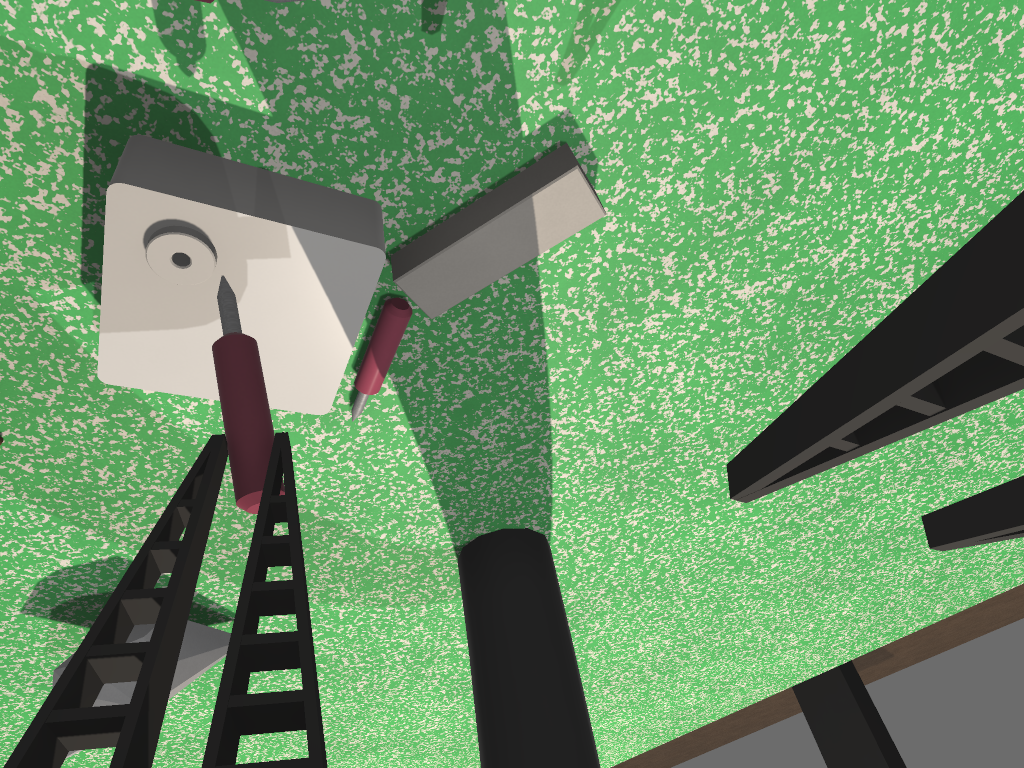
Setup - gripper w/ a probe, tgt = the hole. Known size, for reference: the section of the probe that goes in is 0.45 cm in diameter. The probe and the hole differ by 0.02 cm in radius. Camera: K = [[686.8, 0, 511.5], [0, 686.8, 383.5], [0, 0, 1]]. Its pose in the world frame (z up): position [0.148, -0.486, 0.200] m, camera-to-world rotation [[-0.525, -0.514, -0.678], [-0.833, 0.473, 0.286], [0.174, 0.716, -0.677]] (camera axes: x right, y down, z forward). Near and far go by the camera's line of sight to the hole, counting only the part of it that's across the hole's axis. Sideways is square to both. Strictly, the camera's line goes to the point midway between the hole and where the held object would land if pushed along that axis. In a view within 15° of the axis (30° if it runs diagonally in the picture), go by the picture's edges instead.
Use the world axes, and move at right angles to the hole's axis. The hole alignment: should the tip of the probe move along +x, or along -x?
+x

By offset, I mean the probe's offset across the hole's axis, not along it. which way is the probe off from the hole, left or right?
right

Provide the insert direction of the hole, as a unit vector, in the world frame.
[0.00, 0.00, -1.00]

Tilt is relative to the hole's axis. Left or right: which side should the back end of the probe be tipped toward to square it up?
Left

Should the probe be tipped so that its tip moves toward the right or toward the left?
Its tip should move toward the right.

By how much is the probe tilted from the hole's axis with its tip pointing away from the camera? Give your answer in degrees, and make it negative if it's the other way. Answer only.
-11

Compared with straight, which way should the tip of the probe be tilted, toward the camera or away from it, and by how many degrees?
Away from the camera, 11°

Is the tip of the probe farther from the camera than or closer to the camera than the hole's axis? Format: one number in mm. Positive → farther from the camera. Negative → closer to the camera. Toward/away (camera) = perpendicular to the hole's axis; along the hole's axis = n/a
-10.0

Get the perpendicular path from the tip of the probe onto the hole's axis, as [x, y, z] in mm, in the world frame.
[4.0, 14.1, 0.0]

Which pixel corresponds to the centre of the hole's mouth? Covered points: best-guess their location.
(180, 260)

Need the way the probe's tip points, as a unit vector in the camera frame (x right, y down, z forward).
[-0.31, -0.85, 0.42]

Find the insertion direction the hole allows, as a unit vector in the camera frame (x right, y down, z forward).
[-0.17, -0.72, 0.68]

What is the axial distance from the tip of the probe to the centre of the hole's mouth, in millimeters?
15.0 mm

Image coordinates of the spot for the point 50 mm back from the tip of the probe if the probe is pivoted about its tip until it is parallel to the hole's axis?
(196, 419)

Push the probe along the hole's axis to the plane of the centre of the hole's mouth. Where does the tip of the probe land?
(228, 242)
